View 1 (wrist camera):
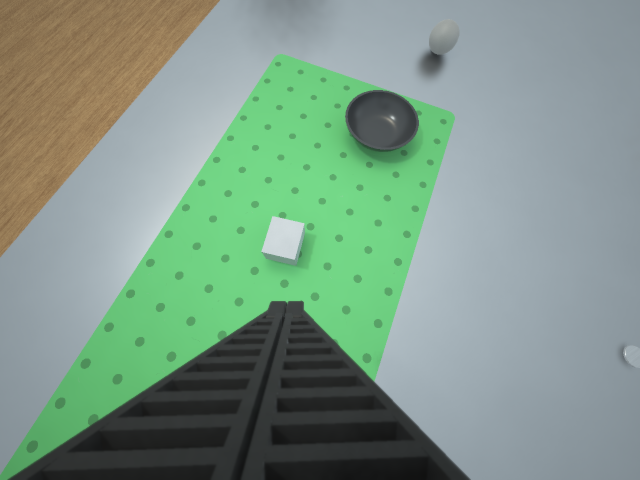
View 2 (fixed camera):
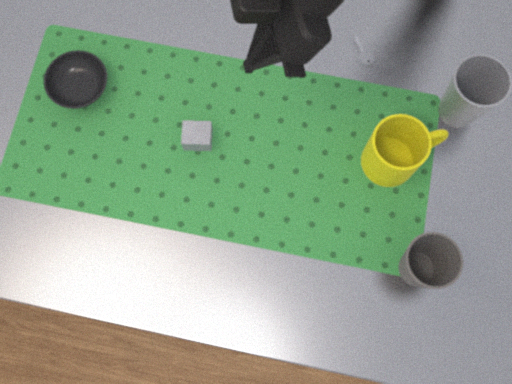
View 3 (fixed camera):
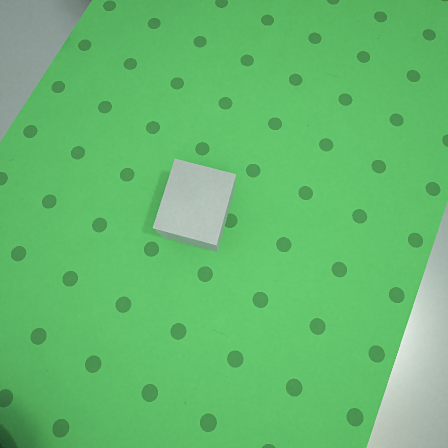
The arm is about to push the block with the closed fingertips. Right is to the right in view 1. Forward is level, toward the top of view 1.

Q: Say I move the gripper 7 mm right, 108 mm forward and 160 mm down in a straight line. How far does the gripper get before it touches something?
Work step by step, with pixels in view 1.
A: Path of the gripper's tip: (287, 310) to (308, 220)
Height above the table: 155 mm to -4 mm
After 151 mm, a finger hits the block at (301, 233).
Answer: About 151 mm
